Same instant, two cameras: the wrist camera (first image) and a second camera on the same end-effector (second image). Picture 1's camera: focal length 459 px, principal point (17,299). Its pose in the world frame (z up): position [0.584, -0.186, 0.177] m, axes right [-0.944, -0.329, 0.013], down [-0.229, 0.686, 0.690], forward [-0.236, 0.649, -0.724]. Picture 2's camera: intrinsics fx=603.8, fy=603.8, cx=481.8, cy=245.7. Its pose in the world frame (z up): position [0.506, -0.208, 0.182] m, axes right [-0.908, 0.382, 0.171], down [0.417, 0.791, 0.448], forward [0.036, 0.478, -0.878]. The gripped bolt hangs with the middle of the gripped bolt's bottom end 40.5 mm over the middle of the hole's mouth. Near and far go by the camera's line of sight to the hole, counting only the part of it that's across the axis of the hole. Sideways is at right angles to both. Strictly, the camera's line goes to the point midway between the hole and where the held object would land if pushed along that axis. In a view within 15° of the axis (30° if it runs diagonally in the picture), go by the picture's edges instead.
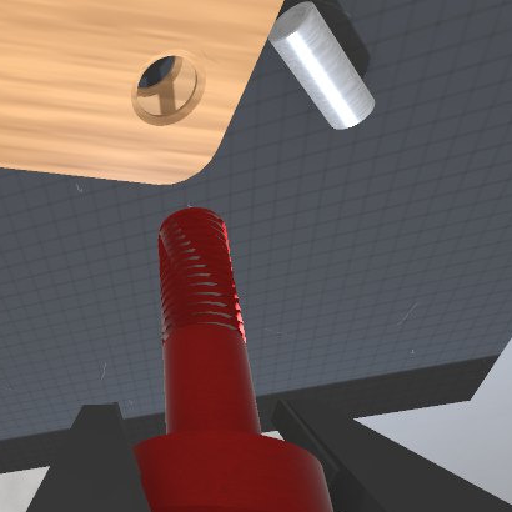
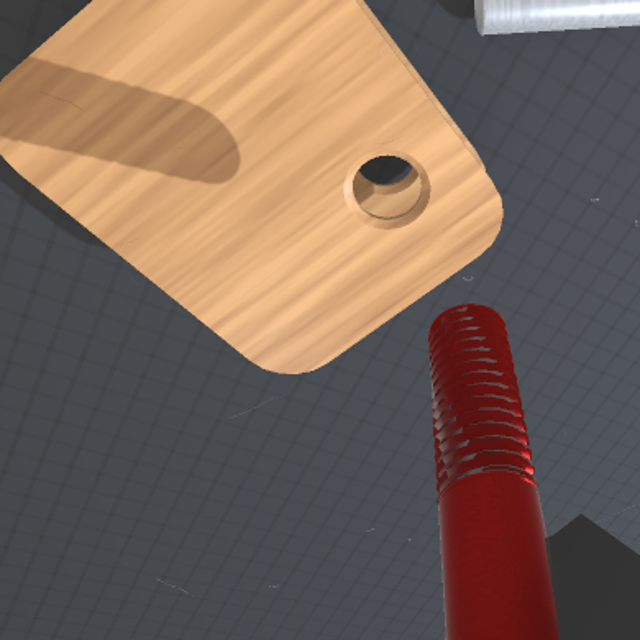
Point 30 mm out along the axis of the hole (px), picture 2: (392,245)
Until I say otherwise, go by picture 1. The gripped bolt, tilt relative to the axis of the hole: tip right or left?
Right
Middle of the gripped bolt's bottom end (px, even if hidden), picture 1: (190,230)
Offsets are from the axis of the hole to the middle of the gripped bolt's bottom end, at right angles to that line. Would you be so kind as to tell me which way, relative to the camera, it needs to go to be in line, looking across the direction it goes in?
Toward the camera
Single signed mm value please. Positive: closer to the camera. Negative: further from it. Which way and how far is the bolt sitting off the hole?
-16
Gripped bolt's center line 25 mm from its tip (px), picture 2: (481,439)
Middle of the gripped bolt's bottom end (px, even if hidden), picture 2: (467,330)
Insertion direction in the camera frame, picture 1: [-0.01, -0.69, 0.72]
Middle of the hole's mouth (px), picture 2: (387,190)
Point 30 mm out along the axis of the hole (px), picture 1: (199,135)
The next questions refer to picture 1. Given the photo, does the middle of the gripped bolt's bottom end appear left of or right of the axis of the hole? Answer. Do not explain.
Left
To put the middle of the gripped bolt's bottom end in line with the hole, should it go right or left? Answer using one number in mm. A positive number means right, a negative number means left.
12
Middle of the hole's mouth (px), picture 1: (168,89)
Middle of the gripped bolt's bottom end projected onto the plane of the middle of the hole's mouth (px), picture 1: (153,155)
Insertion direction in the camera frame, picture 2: [-0.17, -0.45, 0.88]
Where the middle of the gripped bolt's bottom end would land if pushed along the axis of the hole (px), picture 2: (443,240)
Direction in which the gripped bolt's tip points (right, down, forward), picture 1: [0.17, -0.76, 0.63]
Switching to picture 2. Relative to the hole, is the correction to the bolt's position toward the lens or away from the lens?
Toward the lens
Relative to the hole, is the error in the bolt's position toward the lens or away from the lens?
Away from the lens
